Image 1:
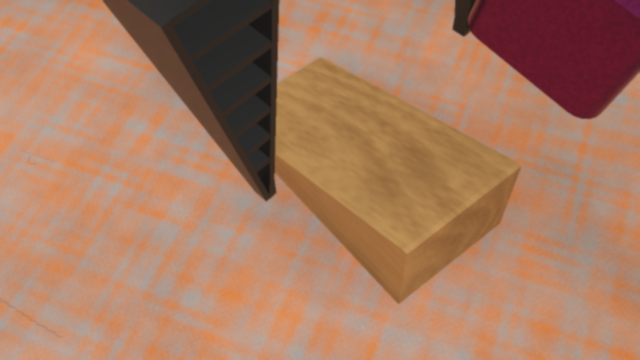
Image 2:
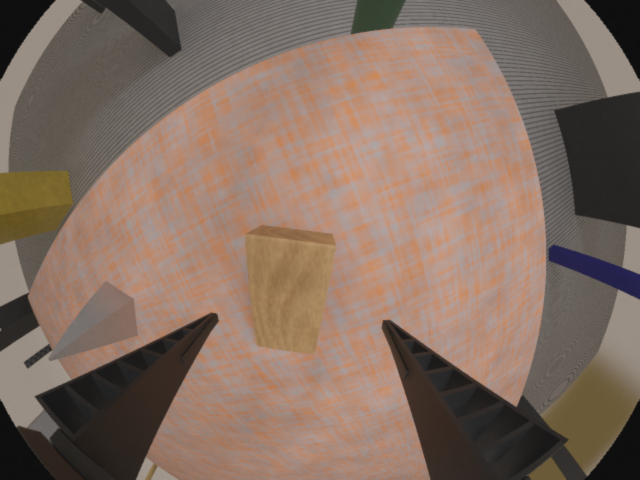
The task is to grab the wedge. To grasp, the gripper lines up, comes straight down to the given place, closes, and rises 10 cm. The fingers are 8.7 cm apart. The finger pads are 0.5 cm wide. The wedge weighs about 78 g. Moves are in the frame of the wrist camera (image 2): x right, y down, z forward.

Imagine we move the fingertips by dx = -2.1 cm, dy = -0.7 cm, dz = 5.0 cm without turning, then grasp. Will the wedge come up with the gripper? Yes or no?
Yes
